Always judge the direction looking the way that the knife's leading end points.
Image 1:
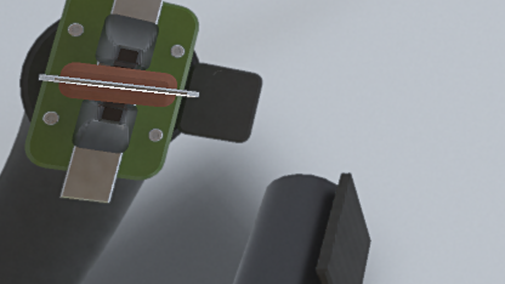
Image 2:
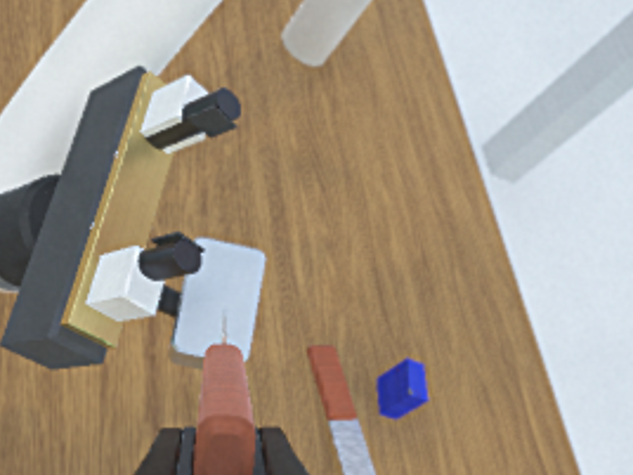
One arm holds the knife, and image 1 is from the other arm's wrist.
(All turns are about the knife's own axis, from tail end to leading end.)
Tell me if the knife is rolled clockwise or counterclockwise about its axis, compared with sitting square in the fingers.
clockwise
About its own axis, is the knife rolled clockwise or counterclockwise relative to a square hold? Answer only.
clockwise
